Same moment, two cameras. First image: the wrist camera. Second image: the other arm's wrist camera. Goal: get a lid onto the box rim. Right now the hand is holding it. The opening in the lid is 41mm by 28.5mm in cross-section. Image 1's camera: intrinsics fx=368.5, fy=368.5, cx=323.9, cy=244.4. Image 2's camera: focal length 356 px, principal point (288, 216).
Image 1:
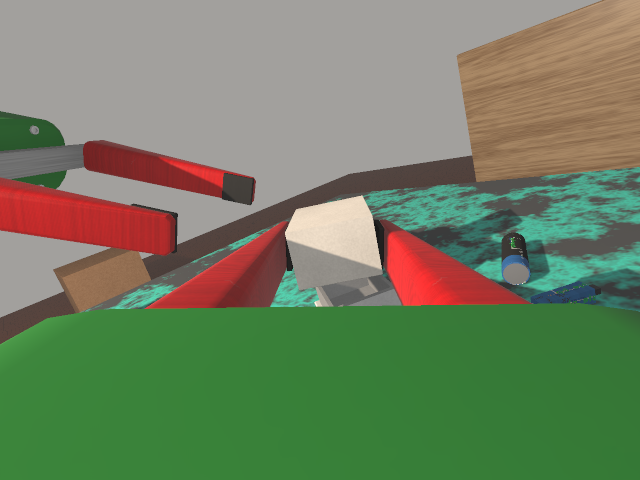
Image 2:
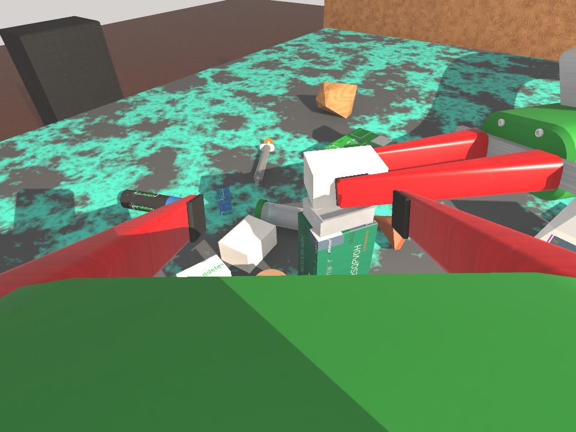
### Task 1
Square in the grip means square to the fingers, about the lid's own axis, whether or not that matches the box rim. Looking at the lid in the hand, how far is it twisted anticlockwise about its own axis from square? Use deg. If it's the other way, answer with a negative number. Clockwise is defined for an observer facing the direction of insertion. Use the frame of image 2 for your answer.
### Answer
0
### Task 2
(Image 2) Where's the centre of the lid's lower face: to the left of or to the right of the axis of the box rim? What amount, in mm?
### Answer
right, 2 mm
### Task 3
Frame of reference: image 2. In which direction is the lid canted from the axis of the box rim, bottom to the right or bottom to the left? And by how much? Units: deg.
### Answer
right, 2°
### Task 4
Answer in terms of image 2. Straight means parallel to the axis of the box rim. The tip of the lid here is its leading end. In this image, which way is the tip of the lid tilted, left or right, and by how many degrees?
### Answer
Right, 2 degrees
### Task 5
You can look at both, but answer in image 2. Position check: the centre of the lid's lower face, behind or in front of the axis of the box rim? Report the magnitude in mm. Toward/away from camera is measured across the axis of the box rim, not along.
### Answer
in front, 2 mm
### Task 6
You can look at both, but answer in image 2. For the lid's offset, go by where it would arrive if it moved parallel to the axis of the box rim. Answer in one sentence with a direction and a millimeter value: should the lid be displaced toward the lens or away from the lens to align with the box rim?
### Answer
It should be displaced 2 mm away from the lens.
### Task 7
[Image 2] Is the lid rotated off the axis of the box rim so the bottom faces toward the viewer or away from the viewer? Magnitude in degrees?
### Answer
toward, 3°
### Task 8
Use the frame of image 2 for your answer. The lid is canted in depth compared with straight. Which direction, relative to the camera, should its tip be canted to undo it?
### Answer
Away from the camera
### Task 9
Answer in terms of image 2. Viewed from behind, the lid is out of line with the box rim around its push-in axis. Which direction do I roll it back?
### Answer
Counterclockwise
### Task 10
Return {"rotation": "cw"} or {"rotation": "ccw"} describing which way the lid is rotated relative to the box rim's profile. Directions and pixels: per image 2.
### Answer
{"rotation": "cw"}
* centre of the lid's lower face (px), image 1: (339, 263)
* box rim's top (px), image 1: (350, 282)
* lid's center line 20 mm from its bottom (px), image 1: (330, 219)
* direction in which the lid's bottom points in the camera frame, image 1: [0.21, 0.94, 0.28]
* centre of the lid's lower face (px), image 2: (342, 191)
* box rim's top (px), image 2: (338, 202)
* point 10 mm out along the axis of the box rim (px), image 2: (339, 190)
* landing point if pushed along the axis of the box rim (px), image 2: (340, 204)
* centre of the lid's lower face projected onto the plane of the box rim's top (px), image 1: (345, 284)
